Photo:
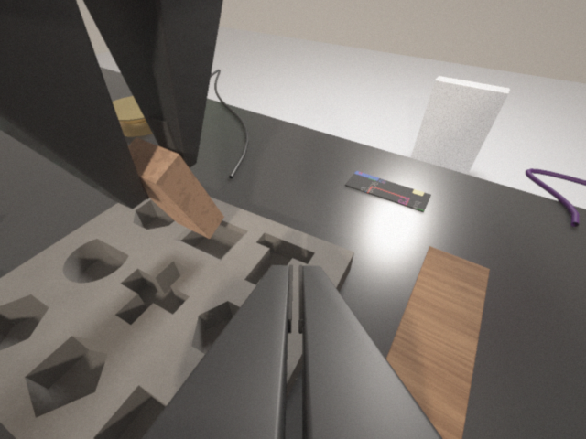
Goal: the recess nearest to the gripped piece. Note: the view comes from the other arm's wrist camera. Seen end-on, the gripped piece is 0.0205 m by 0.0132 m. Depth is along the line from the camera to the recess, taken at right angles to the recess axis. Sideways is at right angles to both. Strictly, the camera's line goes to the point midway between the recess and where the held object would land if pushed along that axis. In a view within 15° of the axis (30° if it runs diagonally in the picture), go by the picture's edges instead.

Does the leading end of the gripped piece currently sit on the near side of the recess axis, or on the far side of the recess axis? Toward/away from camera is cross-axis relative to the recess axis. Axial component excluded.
Near side

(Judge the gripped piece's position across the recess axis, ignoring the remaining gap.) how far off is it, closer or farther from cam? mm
closer, 2.8 mm

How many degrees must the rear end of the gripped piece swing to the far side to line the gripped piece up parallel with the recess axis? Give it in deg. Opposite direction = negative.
17

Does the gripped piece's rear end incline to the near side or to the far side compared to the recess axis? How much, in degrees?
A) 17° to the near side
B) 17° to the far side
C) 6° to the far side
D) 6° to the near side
A

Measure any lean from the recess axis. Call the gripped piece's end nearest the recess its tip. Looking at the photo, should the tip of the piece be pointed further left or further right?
It should be pointed further left.

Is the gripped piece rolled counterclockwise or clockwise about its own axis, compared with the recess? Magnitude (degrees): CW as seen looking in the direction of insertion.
0°

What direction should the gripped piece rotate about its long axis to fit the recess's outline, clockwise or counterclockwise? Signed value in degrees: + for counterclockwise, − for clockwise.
0

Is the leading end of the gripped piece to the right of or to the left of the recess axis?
Left

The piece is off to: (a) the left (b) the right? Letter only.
a

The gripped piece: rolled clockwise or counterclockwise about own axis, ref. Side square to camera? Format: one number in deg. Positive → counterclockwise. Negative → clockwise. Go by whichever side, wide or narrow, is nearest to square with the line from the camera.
19
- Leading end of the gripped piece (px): [200, 220]
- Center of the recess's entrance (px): [211, 235]
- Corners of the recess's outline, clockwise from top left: [179, 238], [204, 216], [243, 232], [219, 257]
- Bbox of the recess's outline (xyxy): [179, 216, 243, 257]
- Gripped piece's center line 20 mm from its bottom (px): [182, 200]
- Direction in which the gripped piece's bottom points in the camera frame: [0.09, 0.42, 0.90]
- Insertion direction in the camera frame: [-0.01, 0.72, 0.70]
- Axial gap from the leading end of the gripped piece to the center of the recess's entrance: 14.9 mm
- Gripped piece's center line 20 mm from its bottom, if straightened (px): [190, 188]
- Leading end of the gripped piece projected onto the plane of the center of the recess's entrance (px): [207, 240]
